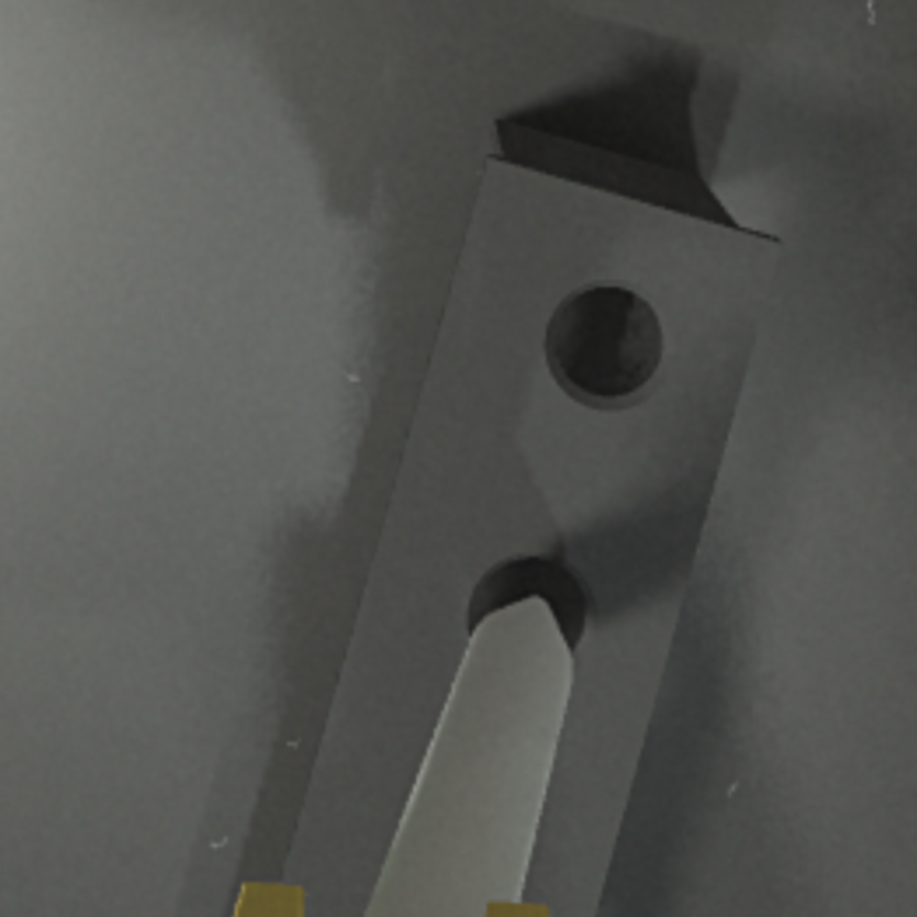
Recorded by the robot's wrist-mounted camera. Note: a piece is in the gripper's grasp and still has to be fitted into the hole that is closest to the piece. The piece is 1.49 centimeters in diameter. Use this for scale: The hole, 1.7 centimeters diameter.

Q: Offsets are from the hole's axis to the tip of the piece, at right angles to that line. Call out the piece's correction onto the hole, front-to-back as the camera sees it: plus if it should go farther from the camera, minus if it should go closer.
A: +2.6 mm
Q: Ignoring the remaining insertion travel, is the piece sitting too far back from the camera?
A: No.
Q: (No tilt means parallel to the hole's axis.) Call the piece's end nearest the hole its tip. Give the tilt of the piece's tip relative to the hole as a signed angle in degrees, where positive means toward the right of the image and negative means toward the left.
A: +14°
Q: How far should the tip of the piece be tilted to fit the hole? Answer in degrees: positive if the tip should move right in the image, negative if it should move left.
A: -14°
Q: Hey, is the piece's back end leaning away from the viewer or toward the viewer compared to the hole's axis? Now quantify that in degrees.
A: 3° toward
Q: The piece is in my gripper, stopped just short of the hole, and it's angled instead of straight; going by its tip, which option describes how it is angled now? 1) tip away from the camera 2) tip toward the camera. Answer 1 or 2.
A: 1
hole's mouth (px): [532, 618]
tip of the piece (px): [536, 609]
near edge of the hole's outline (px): [525, 562]
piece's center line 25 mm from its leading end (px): [503, 715]
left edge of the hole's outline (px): [477, 625]
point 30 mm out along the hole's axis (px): [550, 761]
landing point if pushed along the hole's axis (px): [535, 601]
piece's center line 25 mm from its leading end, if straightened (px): [551, 724]
